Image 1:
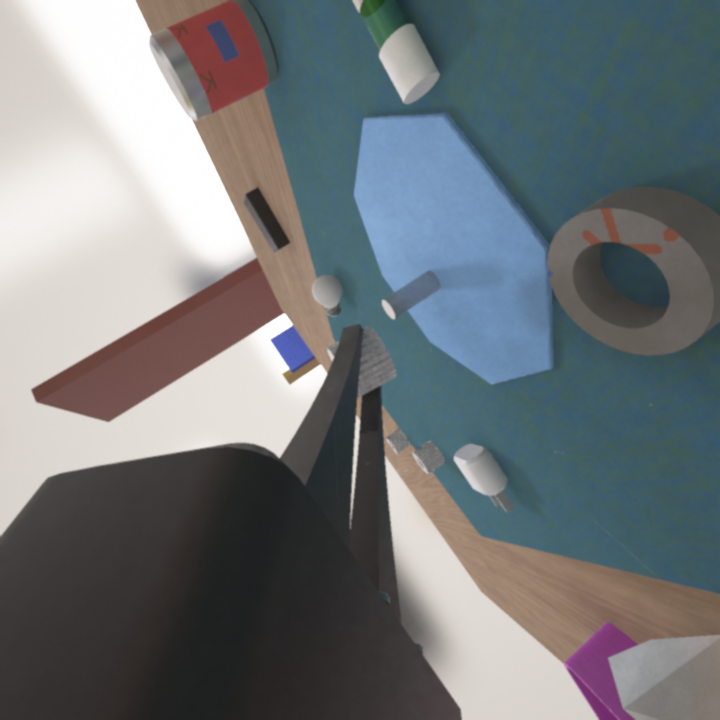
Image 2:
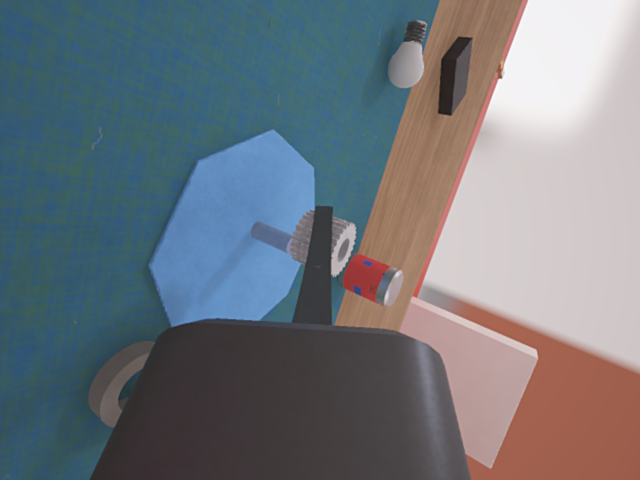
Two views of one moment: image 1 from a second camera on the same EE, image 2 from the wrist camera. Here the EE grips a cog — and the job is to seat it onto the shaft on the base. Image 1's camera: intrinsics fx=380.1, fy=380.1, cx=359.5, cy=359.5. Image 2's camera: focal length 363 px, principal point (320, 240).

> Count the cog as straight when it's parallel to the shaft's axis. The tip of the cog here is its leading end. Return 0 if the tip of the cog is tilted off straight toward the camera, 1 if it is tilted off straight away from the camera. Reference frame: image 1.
0

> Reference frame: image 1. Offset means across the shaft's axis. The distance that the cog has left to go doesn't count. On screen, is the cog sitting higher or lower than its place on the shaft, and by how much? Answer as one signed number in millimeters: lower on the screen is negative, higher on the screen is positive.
-13.7 mm

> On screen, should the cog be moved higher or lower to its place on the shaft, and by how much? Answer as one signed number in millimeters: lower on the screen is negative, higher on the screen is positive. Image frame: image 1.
+13.7 mm

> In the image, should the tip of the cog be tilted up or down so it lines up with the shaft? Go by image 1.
up

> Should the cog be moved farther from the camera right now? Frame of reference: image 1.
No

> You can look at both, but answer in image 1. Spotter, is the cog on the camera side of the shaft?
No

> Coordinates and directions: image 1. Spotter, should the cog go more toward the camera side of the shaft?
Yes
